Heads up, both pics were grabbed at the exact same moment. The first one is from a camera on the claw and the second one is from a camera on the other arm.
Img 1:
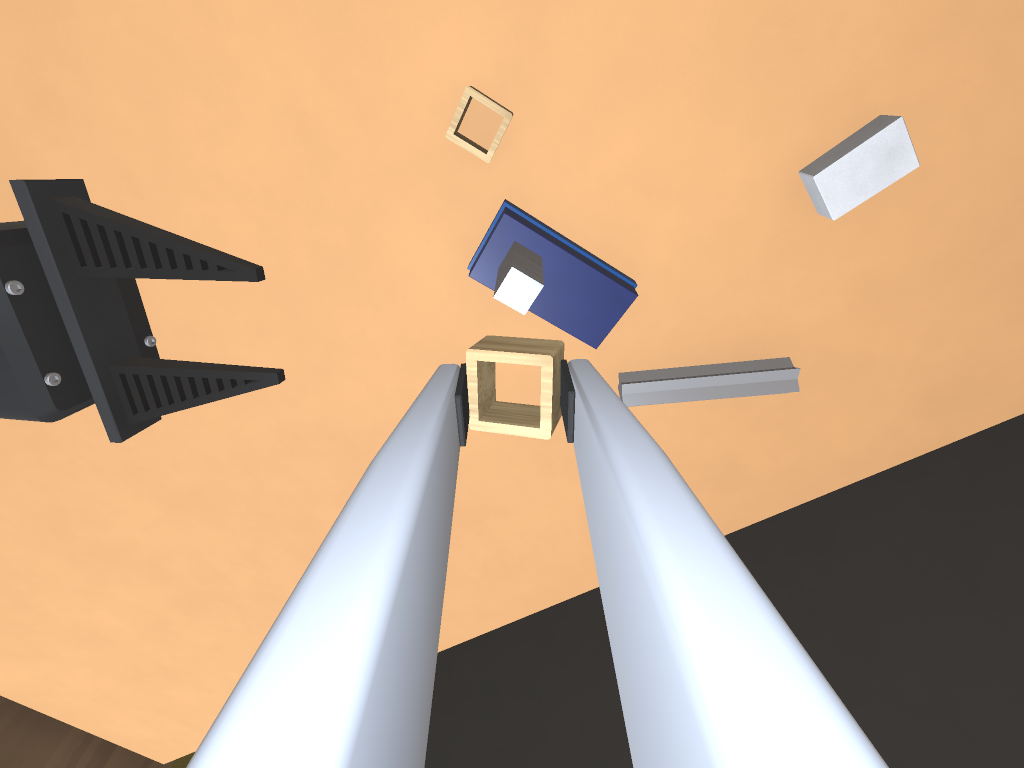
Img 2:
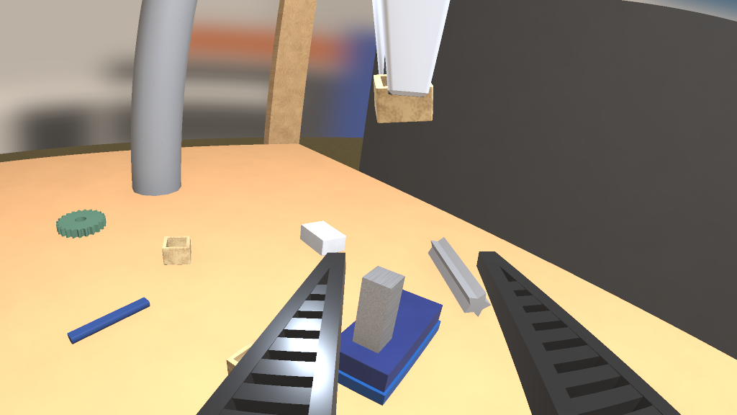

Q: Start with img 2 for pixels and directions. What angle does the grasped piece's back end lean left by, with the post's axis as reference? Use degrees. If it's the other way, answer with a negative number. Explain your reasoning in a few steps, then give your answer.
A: Leading end at (402, 112)
10 mm back along its center line: (401, 93)
If it were straight, that would be at (405, 92)
The difference has a component of 3.1 px left
At about 2.08 px/mm, that's 3.1 / 2.08 = 1.5 mm
Its back end leans asin(1.5 / 10) = 9° that way, so its leading end points right
Answer: 9
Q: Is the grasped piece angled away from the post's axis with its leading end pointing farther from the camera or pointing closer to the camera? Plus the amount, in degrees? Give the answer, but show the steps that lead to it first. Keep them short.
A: If it were straight, the grasped piece would be seen about 86° from end-on
It's seen about 70° from end-on
Its back end leans 86 - 70 = 16° closer to the camera, so its leading end points farther from the camera
Answer: 16° farther
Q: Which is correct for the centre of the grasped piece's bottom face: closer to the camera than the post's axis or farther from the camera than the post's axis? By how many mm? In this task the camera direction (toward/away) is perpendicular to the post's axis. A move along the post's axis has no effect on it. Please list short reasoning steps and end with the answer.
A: Img 2: leading end at (402, 112), post at (384, 276)
Img 1: leading end at (523, 376), post at (518, 291)
Let g be the gap along the axis, d the offset away from img 2's camera, and s the offset to the right in img 2
s ≈ -5.0 mm
In img 2 it looks 78.6 mm out along the axis: 0.87 g + 0.49 d + 0.01 s = 78.6
In img 1 it looks 3.3 mm across the axis (right is positive): 1.0 d - 0.08 s = 3.3
Solving: g = 88.8 mm, d = 2.9 mm
Answer: 2.9 mm farther
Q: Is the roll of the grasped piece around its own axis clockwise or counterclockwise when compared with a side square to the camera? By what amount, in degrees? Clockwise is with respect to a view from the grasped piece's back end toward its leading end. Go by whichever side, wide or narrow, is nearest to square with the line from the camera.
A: 7° counterclockwise
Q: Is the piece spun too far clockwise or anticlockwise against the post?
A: anticlockwise
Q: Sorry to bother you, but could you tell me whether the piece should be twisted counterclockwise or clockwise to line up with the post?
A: Clockwise
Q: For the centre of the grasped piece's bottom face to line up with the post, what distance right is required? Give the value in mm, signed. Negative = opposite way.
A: 5.0
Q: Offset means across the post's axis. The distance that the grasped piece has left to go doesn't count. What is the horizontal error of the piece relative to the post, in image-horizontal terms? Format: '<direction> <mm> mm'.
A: left 5.0 mm
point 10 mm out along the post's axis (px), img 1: (518, 299)
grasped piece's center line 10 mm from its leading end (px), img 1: (514, 387)
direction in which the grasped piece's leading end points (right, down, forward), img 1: [0.29, -0.34, 0.89]
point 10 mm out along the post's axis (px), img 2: (387, 260)
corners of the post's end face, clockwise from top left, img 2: (362, 277), (377, 265), (405, 276), (391, 288)
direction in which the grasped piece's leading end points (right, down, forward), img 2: [0.05, 0.83, 0.56]
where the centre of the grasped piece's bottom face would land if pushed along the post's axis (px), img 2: (375, 272)
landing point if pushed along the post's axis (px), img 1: (525, 282)
